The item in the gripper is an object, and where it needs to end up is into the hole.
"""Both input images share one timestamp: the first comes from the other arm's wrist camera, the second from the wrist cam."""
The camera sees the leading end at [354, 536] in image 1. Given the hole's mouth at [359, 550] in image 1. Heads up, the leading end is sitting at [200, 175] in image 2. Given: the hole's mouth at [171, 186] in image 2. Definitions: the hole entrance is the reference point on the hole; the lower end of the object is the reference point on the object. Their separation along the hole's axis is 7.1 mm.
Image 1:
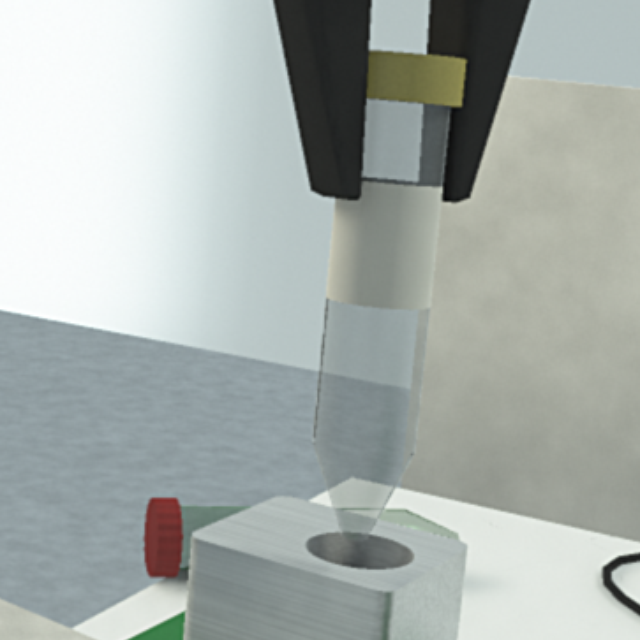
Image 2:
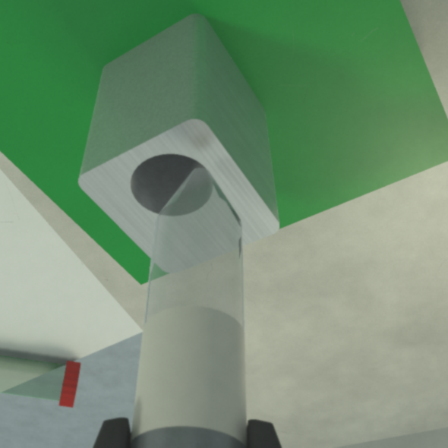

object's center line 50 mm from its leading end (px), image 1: [378, 295]
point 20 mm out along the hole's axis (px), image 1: [368, 459]
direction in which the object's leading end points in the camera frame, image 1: [-0.09, 0.99, 0.09]
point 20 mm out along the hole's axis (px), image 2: [168, 237]
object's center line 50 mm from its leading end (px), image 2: [193, 340]
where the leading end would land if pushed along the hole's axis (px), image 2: [200, 158]
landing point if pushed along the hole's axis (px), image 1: [351, 569]
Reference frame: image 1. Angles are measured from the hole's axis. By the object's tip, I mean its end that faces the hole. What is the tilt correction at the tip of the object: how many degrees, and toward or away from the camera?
3° away from the camera
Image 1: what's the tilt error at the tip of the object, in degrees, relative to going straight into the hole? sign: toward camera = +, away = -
+3°
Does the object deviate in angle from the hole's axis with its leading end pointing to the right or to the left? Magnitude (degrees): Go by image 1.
0°
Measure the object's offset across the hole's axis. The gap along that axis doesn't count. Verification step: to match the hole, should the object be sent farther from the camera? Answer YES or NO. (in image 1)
YES
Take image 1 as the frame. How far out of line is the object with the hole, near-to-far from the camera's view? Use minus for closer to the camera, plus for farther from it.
-13.0 mm
